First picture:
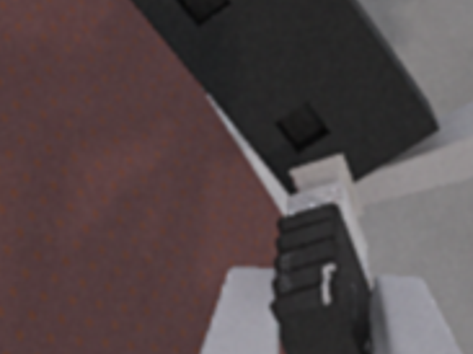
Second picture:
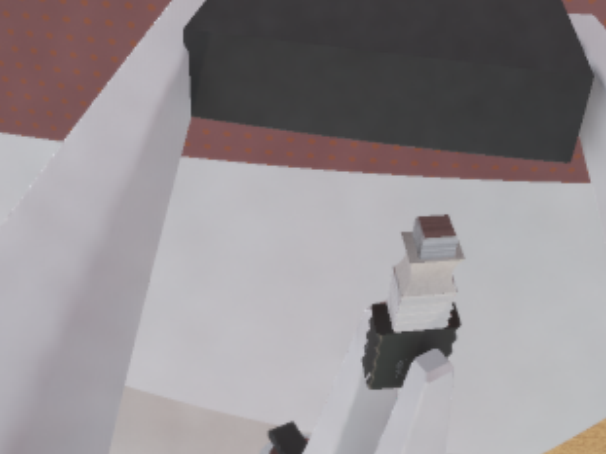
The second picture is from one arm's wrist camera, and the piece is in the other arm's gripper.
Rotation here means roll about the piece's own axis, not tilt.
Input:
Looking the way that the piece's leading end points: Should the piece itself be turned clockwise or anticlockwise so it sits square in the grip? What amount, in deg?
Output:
24° clockwise
